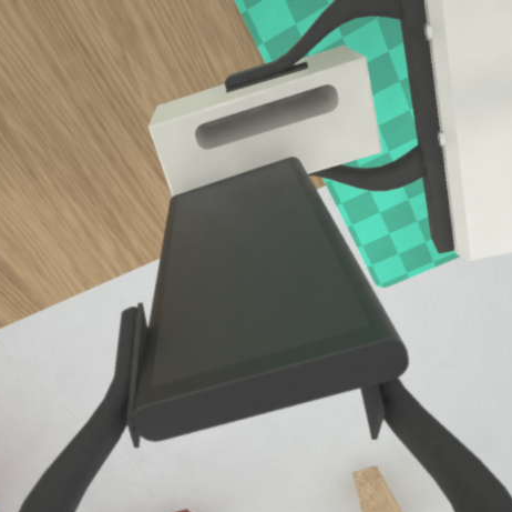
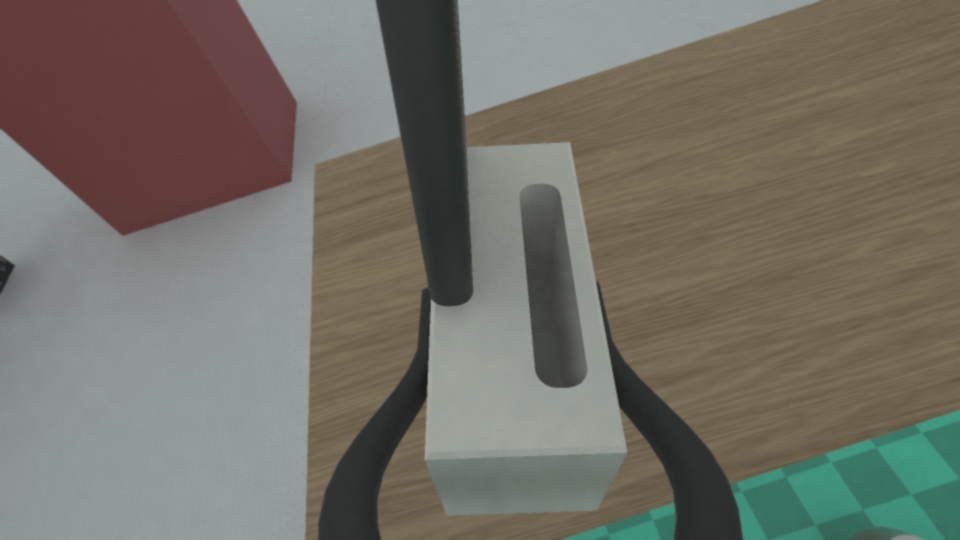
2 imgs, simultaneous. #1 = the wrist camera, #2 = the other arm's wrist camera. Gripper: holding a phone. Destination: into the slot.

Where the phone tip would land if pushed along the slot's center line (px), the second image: (450, 215)
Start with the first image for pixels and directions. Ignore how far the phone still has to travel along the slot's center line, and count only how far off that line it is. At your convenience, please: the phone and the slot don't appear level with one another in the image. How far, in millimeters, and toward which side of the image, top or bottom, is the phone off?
Toward the bottom, 23.0 mm
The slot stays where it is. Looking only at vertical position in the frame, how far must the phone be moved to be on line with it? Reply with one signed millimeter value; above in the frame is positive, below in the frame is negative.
+23.0 mm
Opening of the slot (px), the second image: (549, 271)
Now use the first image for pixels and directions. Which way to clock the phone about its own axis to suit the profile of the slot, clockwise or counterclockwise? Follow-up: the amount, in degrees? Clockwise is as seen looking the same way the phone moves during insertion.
Clockwise, 1.5°
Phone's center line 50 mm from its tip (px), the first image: (243, 240)
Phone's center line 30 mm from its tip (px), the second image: (436, 85)
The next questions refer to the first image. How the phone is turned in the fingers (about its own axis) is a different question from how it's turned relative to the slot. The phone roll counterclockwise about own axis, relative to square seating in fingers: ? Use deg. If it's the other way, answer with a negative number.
15.4
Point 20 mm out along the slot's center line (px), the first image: (271, 131)
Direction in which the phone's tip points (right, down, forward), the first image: [0.01, -0.46, 0.89]
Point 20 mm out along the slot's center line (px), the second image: (556, 197)
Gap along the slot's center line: 1.3 mm
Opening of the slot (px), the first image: (265, 117)
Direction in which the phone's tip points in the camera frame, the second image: [0.03, 0.59, 0.81]
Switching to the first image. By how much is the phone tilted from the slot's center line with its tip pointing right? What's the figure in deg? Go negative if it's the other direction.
-0.6
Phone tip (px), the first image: (235, 187)
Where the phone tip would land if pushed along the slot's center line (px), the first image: (235, 186)
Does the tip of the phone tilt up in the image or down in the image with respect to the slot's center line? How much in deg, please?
Down, 1.3°
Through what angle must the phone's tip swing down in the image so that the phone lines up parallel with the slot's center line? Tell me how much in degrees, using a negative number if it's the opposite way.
-1.3
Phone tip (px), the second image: (449, 210)
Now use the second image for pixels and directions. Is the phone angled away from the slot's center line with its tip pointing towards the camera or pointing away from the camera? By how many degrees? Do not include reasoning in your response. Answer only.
Away, 0.9°
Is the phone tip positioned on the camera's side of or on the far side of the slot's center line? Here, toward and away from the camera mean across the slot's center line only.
Far side
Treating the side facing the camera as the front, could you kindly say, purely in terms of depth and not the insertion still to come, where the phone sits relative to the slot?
Behind it
